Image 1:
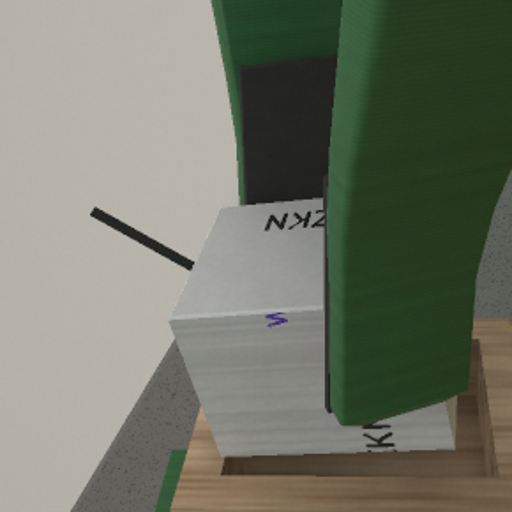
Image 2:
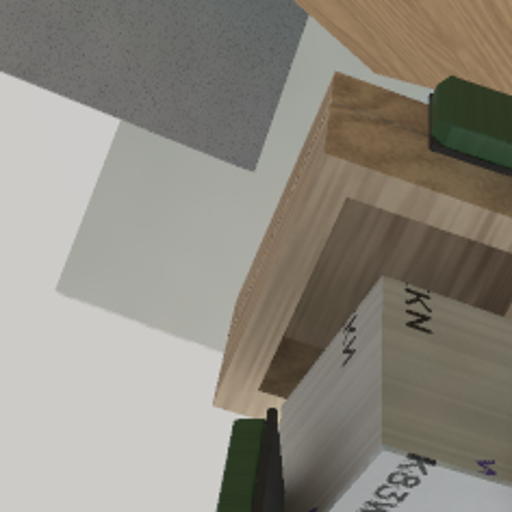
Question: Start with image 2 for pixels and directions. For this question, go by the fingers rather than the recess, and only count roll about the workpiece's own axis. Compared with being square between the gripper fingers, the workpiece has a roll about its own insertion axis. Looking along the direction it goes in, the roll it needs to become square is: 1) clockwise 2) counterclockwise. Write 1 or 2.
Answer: 2
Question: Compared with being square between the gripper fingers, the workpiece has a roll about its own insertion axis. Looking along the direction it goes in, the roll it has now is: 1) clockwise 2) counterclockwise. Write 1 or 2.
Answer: 1
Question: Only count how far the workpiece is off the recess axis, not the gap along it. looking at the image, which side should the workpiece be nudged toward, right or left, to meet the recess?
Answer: left
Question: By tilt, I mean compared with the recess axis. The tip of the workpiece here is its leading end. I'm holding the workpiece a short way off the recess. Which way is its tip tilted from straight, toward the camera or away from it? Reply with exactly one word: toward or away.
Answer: toward
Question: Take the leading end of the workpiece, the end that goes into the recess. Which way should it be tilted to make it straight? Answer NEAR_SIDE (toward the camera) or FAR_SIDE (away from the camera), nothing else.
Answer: FAR_SIDE
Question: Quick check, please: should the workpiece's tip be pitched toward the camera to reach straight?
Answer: No
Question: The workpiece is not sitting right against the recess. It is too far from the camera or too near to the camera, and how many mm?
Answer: Too far from the camera, by 2.9 mm.
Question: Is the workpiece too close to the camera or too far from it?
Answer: Too far
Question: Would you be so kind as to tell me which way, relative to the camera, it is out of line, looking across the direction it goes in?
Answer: Away from the camera
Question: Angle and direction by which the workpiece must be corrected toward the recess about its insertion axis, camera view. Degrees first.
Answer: 6° counterclockwise
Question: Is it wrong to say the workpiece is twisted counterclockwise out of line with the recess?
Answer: Yes
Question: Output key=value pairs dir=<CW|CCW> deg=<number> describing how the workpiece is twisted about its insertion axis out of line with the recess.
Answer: dir=CW deg=6
